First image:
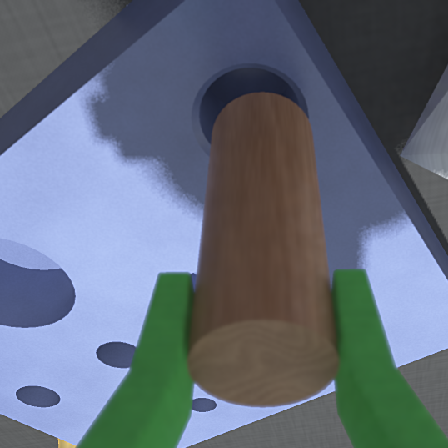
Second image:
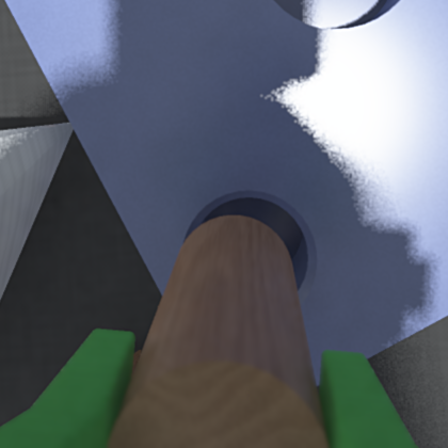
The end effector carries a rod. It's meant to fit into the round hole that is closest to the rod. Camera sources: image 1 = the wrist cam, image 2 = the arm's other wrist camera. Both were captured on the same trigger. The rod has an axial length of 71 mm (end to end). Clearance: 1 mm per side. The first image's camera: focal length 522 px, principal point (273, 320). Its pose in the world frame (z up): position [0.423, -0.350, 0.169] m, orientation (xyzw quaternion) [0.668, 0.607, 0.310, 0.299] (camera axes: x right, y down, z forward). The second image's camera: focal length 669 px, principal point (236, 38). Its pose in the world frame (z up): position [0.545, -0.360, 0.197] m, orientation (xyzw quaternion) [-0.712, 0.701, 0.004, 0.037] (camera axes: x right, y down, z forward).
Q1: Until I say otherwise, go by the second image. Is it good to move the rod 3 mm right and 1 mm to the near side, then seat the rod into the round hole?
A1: Not yet. Swing the rod's tail end 2° left, pivoting on its tip. Then make that move, and push it straight in.
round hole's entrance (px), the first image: (250, 122)
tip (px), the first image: (262, 141)
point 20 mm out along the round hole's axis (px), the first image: (252, 165)
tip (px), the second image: (233, 274)
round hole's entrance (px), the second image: (249, 258)
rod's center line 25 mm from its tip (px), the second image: (230, 319)
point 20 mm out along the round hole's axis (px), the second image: (245, 286)
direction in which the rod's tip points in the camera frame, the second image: [0.02, 0.03, 1.00]
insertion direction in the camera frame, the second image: [0.06, 0.05, 1.00]
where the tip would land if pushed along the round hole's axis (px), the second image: (236, 261)
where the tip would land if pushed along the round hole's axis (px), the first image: (260, 119)
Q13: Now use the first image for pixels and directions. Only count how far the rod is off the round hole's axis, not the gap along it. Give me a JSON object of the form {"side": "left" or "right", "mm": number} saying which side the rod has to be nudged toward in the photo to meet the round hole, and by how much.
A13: {"side": "left", "mm": 3}
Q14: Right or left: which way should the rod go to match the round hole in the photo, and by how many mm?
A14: Left, 3 mm
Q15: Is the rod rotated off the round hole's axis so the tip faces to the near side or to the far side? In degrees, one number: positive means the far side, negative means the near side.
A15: 1
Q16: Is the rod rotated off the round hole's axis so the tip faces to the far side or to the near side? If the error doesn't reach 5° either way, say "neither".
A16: neither
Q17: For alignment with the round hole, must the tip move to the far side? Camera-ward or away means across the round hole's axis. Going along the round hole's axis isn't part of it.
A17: yes
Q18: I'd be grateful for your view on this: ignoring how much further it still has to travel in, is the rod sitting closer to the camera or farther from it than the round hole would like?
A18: closer
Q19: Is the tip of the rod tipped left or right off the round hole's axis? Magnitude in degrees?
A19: 2° right
